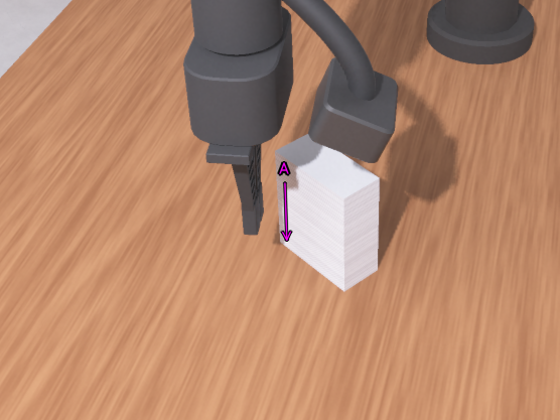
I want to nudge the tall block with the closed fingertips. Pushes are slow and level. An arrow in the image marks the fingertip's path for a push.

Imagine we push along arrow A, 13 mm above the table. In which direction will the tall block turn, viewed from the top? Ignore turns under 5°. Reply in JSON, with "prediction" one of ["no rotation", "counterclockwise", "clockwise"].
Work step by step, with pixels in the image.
The push goes from (284, 182) to (286, 239).
In the image, it goes mostly down.
The center of mass is at (327, 211). Projected to the push's height, it's at (327, 240).
The push's line passes left of the center of mass.
Pushing down, left of the center of mass, turns it counterclockwise.
Answer: {"prediction": "counterclockwise"}
